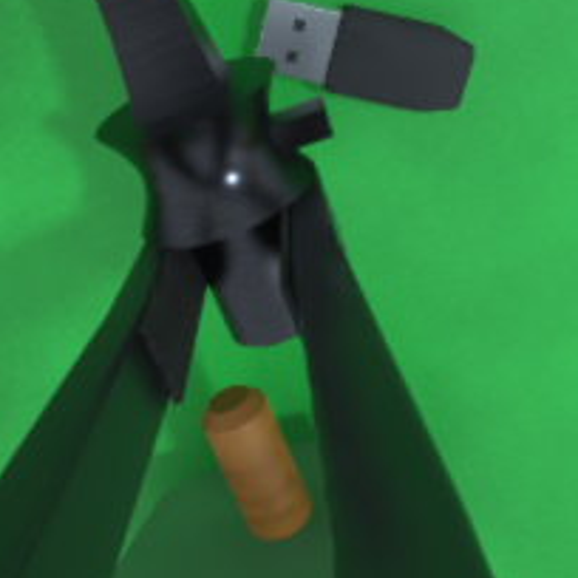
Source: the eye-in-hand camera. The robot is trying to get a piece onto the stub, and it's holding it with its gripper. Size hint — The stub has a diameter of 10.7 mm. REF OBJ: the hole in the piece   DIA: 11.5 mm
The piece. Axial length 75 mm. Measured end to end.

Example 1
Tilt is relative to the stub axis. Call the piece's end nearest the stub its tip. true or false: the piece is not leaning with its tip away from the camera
false
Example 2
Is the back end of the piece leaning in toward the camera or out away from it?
toward
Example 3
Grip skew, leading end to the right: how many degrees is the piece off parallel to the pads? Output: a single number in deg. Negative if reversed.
0
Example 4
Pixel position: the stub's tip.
(228, 398)
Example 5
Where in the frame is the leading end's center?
(278, 316)
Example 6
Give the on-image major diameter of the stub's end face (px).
44 px
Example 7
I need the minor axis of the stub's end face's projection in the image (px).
22 px
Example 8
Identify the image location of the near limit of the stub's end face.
(232, 409)
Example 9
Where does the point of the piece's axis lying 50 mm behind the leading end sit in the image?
(148, 11)
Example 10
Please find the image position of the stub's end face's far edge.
(224, 388)
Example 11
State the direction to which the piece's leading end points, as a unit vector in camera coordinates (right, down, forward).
[0.35, 0.88, 0.33]
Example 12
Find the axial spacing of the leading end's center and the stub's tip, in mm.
9 mm
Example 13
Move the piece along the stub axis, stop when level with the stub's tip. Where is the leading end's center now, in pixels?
(298, 365)
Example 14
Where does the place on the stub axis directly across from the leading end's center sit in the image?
(206, 350)
